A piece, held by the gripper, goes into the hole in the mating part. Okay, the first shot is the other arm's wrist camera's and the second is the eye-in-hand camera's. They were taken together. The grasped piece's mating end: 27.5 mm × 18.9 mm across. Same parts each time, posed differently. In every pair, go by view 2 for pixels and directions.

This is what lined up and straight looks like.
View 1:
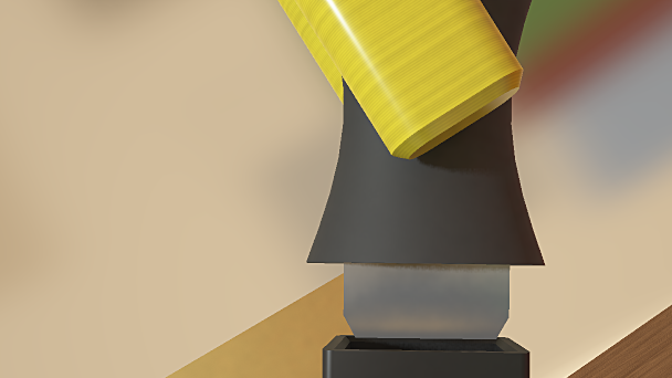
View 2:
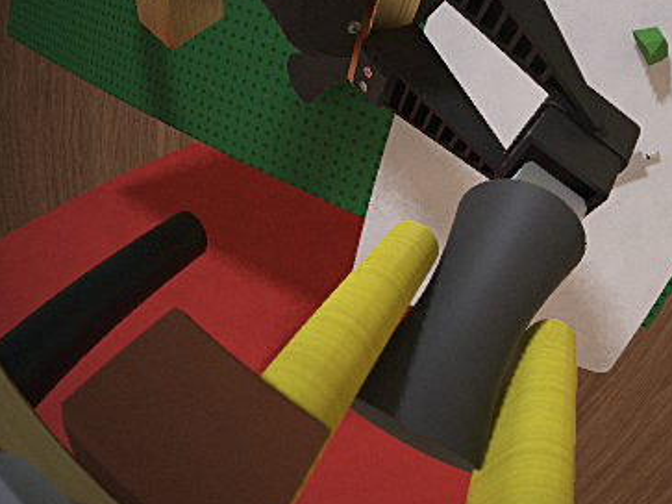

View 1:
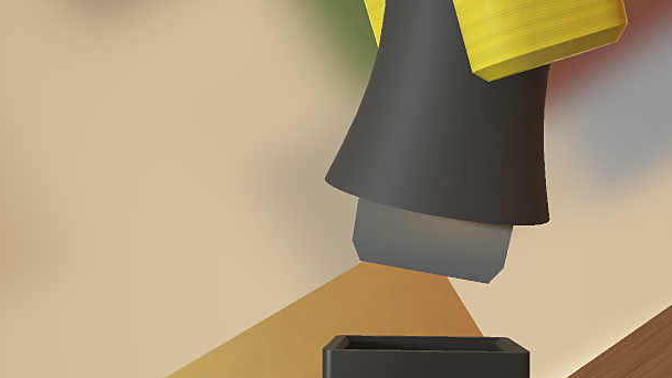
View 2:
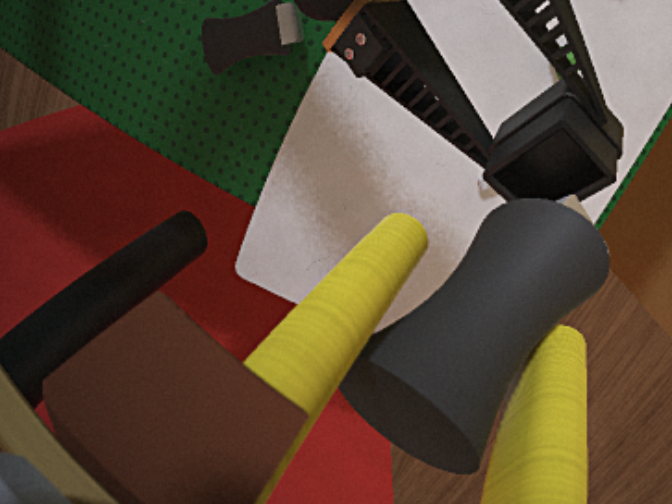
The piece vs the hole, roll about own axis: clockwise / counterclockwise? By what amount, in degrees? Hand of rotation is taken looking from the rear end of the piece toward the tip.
1° clockwise

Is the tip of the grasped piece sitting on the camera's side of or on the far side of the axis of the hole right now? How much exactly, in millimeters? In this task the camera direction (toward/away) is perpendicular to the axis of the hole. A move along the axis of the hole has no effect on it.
5.9 mm to the far side
